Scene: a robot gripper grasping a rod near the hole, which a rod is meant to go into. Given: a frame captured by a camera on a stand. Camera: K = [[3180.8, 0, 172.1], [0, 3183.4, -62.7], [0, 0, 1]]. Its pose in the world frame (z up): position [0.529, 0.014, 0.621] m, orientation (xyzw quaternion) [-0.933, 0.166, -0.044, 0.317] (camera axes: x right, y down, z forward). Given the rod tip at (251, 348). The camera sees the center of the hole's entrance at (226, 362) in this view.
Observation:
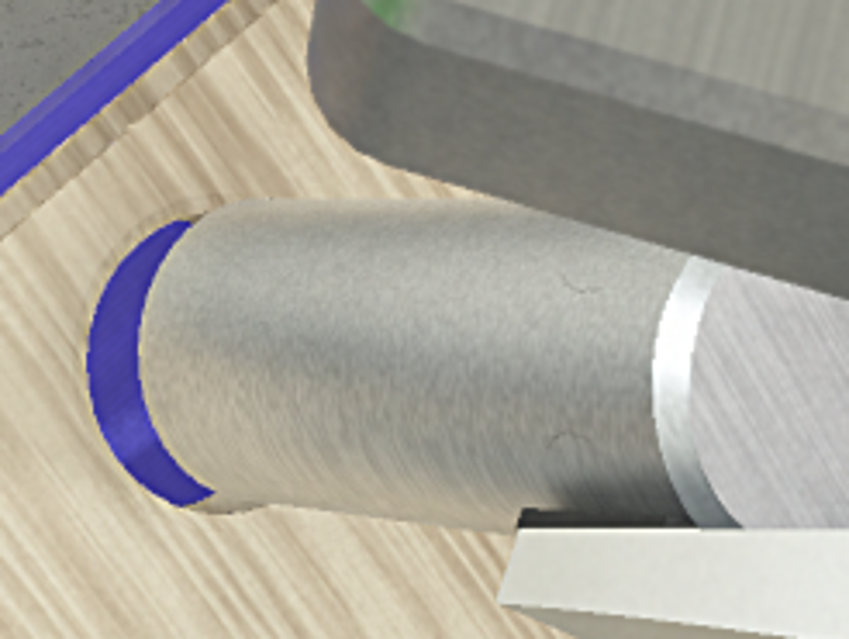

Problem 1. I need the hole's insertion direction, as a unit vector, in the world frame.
[-0.28, 0.57, -0.77]

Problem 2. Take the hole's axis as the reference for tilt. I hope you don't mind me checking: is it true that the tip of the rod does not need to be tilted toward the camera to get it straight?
Yes

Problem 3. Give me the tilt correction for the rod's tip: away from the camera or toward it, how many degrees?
Away from the camera, 9°

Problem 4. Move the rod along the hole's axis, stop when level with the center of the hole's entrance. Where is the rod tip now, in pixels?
(218, 348)

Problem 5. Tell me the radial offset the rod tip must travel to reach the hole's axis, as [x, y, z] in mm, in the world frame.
[0.4, -1.3, -1.1]

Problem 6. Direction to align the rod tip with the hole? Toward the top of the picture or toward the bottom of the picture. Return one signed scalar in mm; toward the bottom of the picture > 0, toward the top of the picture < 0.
2

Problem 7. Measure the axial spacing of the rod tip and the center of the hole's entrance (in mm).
8 mm

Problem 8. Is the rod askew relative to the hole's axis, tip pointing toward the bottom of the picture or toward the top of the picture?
up

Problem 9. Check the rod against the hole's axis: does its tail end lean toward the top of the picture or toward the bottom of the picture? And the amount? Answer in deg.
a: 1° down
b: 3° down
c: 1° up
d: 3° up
b

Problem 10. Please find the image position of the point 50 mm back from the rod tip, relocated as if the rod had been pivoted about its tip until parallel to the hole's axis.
(505, 345)

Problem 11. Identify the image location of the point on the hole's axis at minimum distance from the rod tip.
(260, 362)

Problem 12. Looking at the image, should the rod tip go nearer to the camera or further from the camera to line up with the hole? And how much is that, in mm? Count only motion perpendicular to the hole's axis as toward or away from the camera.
further, 1 mm

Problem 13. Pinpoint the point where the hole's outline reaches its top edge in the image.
(224, 212)
